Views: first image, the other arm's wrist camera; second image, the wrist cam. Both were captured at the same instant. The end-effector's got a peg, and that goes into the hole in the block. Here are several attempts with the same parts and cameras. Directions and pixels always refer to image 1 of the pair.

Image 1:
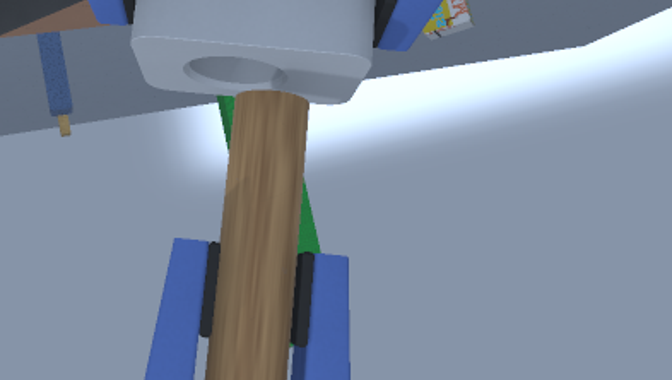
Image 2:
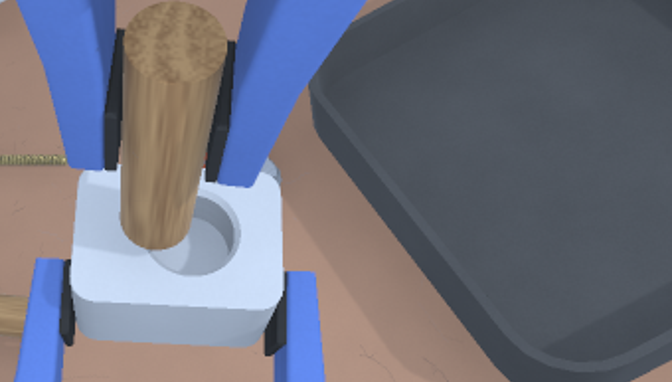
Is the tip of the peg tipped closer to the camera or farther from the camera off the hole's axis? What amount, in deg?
0°

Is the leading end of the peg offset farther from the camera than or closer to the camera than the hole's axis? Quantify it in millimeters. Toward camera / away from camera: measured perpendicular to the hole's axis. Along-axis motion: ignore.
Farther, 0.3 mm

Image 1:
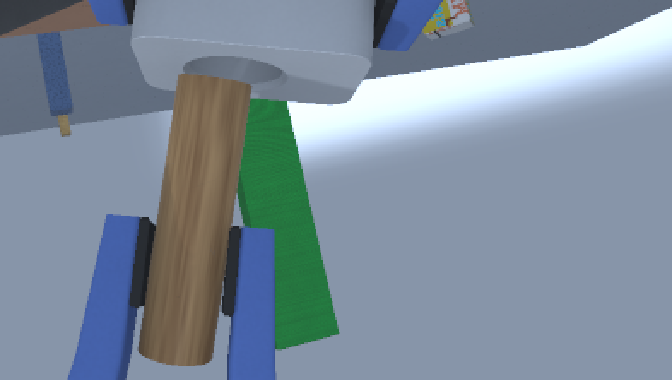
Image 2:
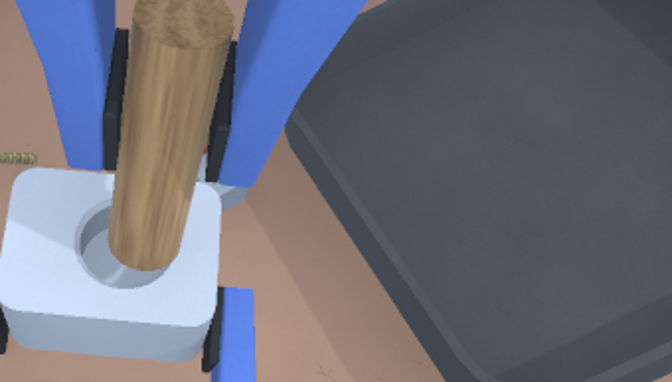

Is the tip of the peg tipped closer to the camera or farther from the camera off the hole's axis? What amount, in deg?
Closer, 12°

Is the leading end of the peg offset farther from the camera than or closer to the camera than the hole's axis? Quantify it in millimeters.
Closer, 0.1 mm

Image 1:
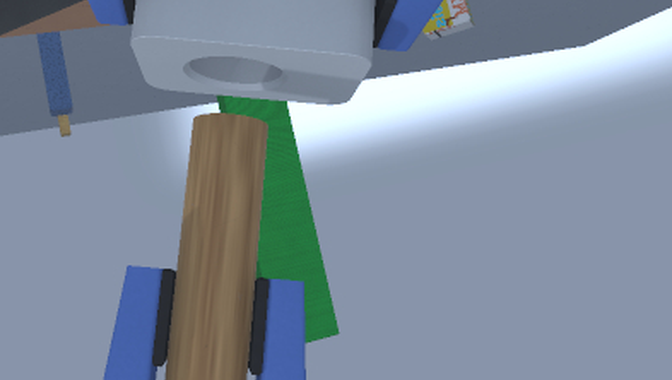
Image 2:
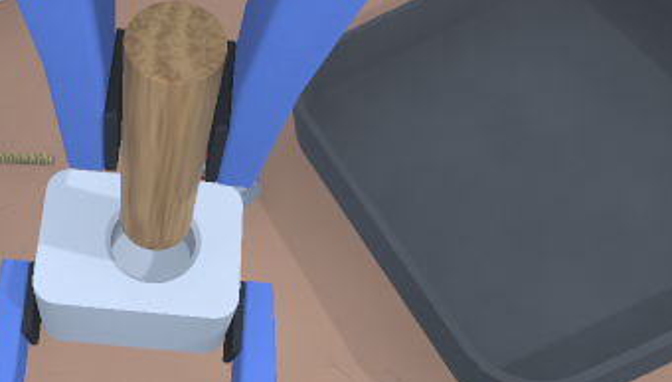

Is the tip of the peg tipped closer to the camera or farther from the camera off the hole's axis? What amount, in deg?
0°

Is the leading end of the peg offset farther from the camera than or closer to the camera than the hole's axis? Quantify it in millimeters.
0.0 mm
